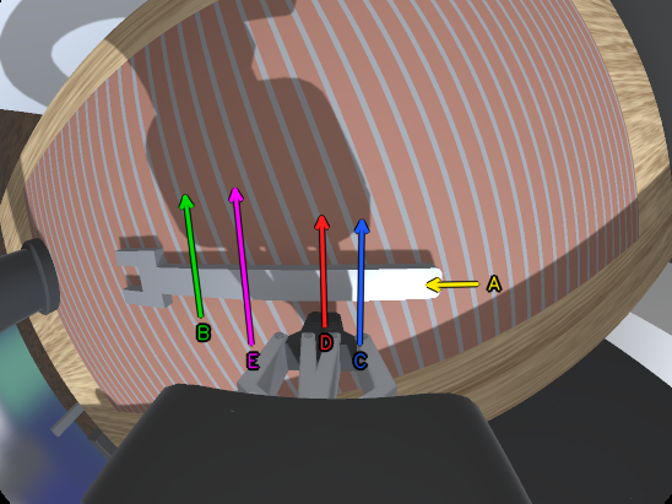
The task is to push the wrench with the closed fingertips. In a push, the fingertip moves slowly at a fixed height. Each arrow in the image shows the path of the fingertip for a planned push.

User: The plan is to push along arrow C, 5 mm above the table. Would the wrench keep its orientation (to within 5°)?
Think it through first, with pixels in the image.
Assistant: The push goes from [359, 343] to [361, 221].
In the image, it goes mostly up.
The center of mass is at [237, 281].
The push's line passes right of the center of mass.
Pushing up, right of the center of mass, turns it counterclockwise.
Answer: No.
